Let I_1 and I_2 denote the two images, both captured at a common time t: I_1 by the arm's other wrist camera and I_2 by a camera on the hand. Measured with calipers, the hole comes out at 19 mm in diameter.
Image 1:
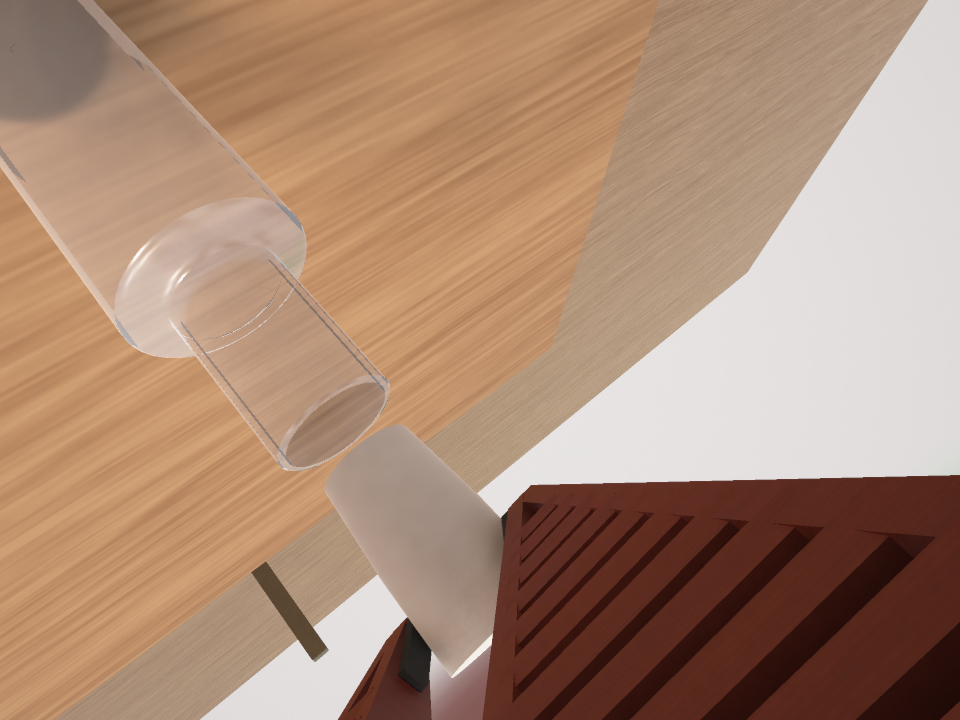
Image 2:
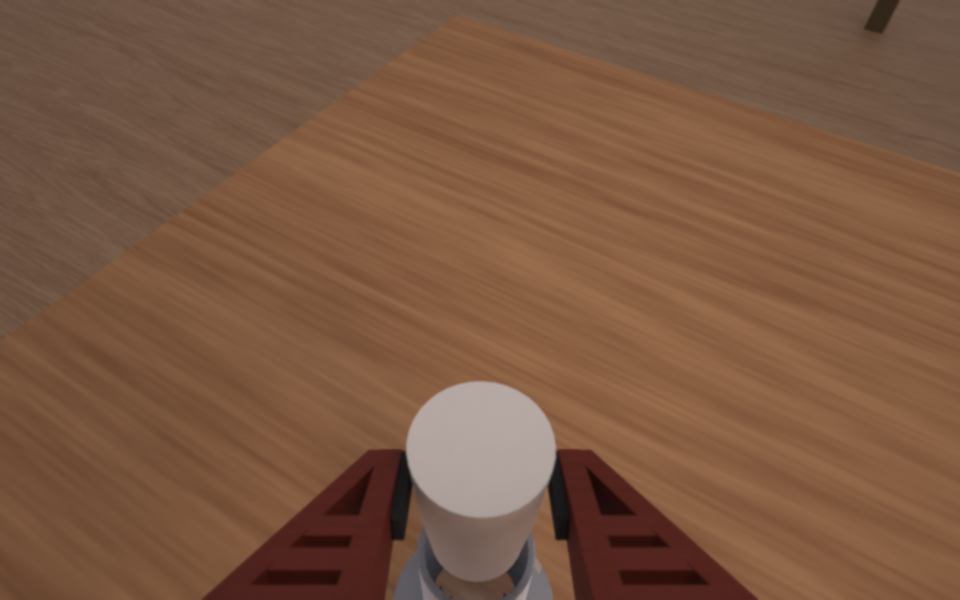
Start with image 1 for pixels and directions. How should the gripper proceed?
It's lined up and straight, so push it straight in.
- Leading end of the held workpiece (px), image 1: (367, 460)
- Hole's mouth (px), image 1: (337, 425)
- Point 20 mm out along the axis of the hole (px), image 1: (415, 518)
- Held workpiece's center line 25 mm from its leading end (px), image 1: (472, 586)
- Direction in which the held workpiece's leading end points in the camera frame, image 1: [-0.66, -0.67, 0.34]
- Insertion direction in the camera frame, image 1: [-0.66, -0.67, 0.34]
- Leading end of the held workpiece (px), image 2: (476, 533)
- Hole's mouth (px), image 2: (476, 549)
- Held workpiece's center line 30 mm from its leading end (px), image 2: (480, 452)
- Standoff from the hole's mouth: 8.0 mm
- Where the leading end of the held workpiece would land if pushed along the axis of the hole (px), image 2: (475, 549)
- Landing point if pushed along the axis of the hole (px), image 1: (338, 425)
